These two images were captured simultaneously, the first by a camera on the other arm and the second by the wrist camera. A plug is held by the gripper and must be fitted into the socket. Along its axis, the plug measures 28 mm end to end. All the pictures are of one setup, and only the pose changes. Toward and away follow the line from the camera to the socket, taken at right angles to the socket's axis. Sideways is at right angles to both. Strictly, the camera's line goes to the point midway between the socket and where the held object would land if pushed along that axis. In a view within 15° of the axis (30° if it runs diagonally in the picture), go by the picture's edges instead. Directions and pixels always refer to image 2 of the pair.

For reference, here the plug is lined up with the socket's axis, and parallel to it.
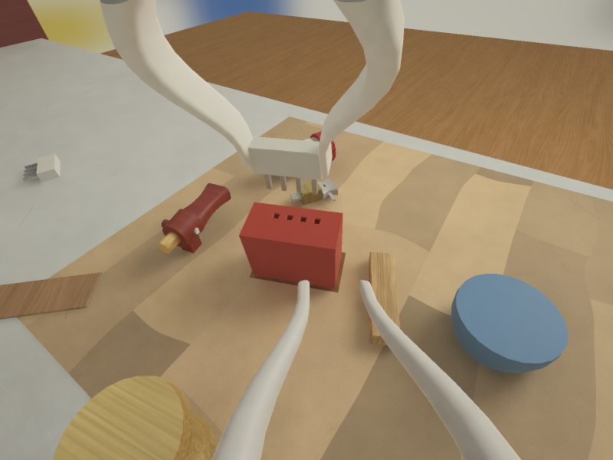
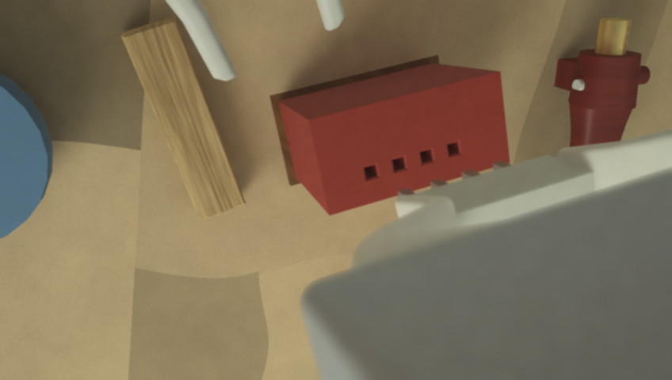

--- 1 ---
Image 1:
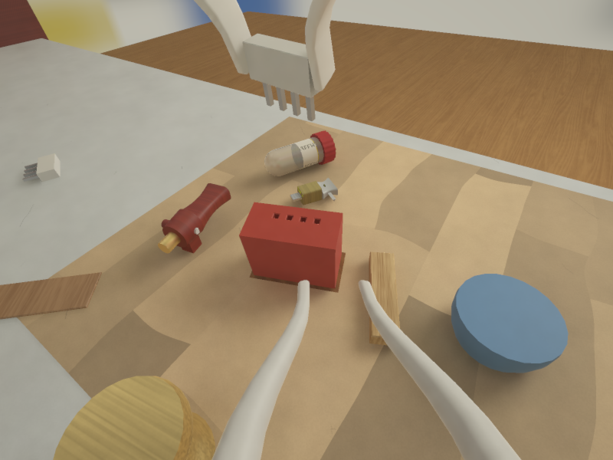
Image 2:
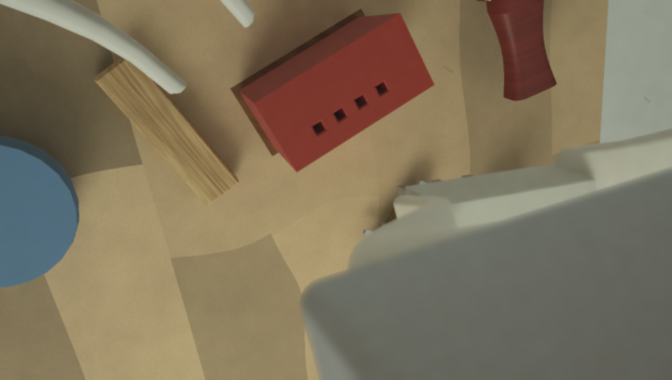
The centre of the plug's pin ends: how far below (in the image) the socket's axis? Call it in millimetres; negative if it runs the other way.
+6.6
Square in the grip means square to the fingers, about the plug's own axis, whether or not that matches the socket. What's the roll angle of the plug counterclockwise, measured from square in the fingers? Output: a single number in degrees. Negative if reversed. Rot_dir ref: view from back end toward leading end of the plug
-8
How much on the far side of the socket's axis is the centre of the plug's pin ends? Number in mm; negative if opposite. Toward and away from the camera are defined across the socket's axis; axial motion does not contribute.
+10.0
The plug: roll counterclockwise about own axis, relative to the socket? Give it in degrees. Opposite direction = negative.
-25

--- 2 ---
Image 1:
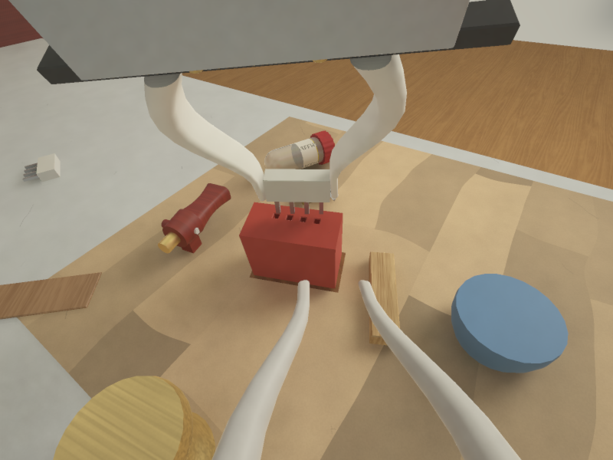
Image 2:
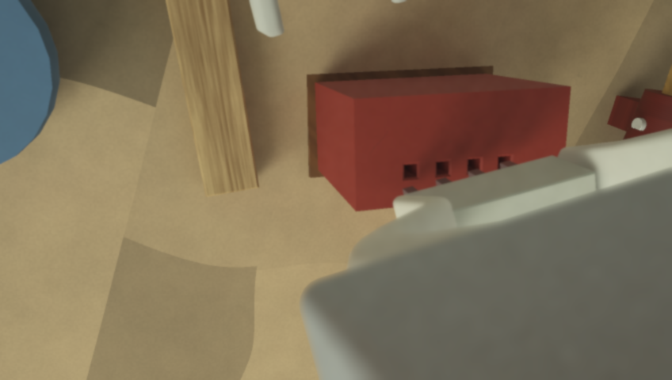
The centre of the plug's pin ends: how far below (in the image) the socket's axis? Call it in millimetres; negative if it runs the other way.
+2.7
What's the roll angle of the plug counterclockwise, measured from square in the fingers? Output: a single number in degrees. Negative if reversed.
0
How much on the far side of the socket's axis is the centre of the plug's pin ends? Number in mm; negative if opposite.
-0.6
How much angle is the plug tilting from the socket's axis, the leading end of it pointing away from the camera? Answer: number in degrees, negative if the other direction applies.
+2
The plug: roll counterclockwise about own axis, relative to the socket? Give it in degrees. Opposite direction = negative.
+10

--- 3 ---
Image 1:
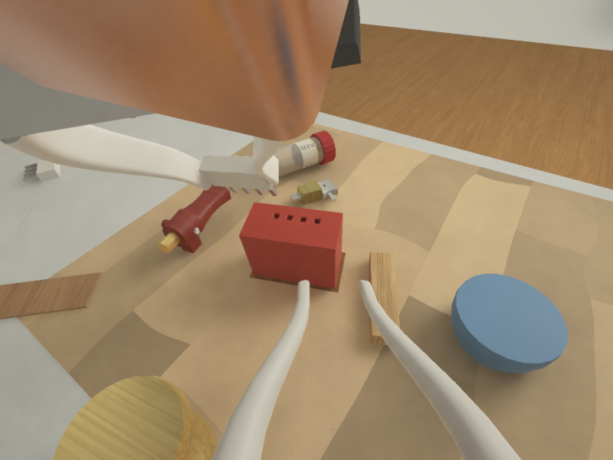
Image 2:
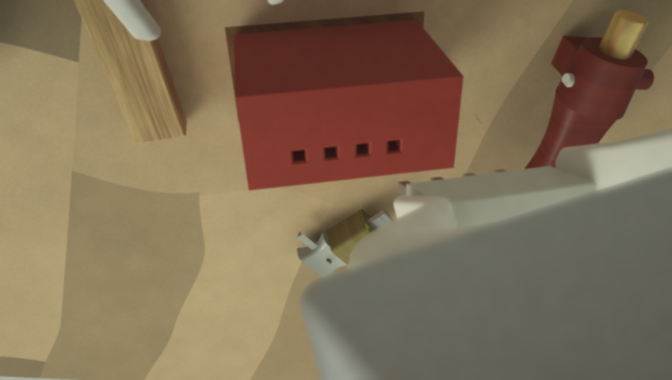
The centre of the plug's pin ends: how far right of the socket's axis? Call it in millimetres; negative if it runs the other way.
+19.7
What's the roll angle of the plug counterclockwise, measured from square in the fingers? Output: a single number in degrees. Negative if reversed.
-9
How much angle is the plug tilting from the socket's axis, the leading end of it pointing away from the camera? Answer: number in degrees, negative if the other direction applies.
+14
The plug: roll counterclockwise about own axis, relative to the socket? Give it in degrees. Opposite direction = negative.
-3
